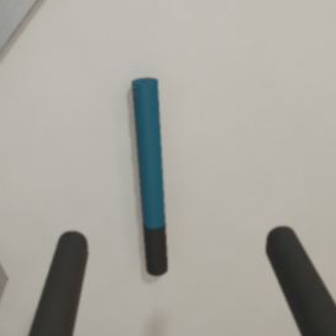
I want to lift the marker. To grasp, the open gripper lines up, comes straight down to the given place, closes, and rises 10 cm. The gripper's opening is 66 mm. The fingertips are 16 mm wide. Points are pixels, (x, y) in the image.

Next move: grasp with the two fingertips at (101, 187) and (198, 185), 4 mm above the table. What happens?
It's held firmly, and lifts cleanly.
